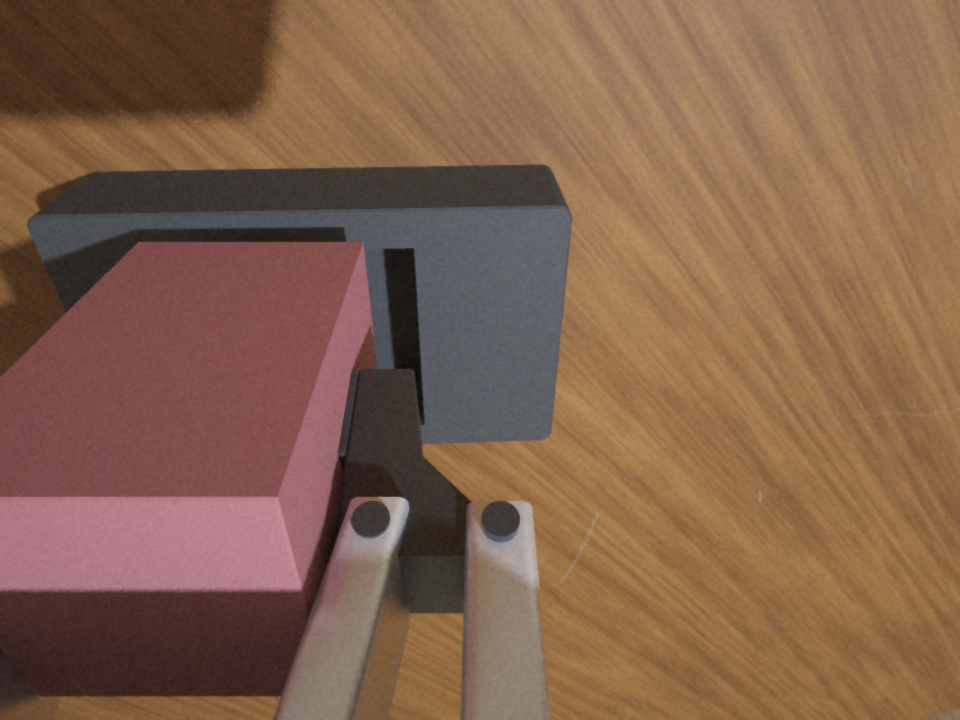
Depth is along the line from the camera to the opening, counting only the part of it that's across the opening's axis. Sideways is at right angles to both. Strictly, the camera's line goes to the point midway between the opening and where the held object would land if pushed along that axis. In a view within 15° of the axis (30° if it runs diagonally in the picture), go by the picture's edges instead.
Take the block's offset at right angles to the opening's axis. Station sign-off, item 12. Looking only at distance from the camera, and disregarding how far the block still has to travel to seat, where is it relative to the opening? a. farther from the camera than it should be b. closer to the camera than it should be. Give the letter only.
b
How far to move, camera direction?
7 mm away from the camera.
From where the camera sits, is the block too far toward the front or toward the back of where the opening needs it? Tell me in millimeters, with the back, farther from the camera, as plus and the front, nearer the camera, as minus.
-7 mm
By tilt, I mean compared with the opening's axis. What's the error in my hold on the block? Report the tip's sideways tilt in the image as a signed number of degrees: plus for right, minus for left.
2°
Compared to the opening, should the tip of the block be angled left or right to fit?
Left.
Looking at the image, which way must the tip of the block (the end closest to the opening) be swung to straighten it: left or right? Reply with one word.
left
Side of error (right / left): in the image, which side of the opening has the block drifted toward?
Left
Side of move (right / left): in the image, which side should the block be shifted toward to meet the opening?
Right
